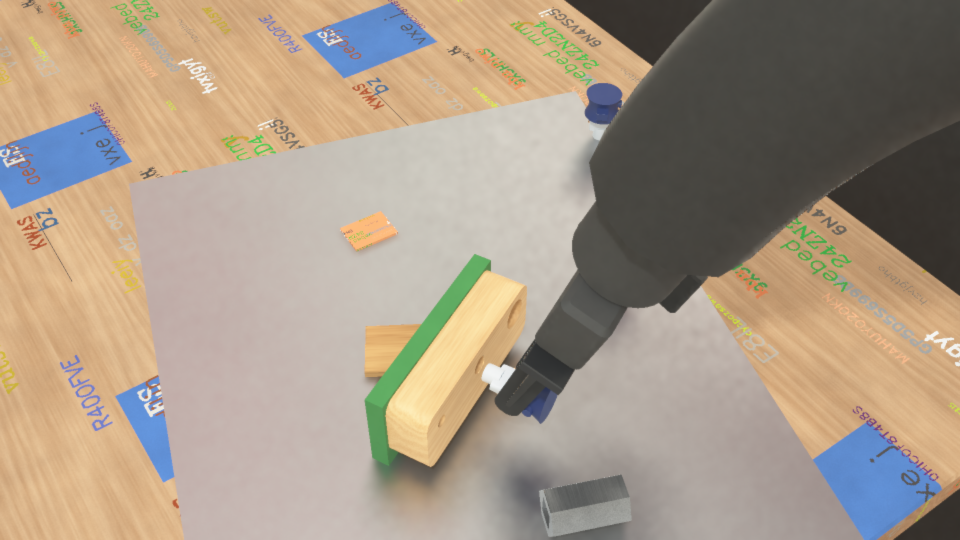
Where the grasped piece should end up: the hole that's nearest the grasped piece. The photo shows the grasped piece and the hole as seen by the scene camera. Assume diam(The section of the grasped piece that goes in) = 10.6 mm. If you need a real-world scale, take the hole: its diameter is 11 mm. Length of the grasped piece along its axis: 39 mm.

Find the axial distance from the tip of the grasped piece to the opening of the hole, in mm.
8 mm
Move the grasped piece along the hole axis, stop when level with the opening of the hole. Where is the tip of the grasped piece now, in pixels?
(472, 366)
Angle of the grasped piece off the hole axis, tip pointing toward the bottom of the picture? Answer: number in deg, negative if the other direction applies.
-1.5
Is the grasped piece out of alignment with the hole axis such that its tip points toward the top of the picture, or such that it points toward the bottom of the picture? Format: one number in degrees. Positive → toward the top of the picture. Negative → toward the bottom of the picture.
1.5
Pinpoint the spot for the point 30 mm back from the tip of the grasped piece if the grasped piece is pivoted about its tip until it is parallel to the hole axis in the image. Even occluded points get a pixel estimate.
(535, 392)
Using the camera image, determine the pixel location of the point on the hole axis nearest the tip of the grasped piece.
(492, 370)
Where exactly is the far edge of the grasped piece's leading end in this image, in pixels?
(488, 372)
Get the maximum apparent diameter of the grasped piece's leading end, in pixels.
18 px
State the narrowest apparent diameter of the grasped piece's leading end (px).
5 px
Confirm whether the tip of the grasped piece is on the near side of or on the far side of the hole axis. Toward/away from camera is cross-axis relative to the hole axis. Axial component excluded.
near side
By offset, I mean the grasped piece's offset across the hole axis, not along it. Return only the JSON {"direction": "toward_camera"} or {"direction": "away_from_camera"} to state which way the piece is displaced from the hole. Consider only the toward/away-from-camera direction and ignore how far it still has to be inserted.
{"direction": "toward_camera"}
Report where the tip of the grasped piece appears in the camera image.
(485, 371)
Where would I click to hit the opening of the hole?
(479, 365)
